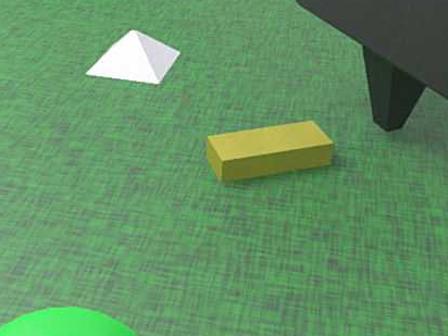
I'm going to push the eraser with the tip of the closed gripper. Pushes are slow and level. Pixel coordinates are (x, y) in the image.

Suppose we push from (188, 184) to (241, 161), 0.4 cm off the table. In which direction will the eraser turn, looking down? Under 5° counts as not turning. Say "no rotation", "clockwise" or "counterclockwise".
no rotation
